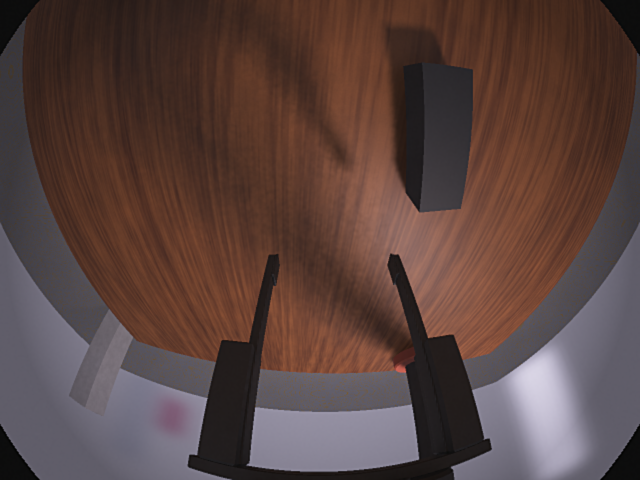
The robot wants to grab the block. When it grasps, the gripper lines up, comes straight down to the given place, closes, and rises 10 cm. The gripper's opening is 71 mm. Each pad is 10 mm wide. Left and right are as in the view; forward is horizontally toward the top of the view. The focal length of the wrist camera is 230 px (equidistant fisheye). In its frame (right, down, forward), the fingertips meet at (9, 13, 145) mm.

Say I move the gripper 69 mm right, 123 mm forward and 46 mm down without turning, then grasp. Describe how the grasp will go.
It's held firmly, and lifts cleanly.

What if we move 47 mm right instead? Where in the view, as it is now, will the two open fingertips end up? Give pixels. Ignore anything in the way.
(352, 259) and (448, 257)

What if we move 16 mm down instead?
(282, 243) and (383, 243)

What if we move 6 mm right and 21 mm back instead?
(291, 281) and (391, 280)

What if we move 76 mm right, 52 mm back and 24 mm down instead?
(376, 284) and (445, 280)
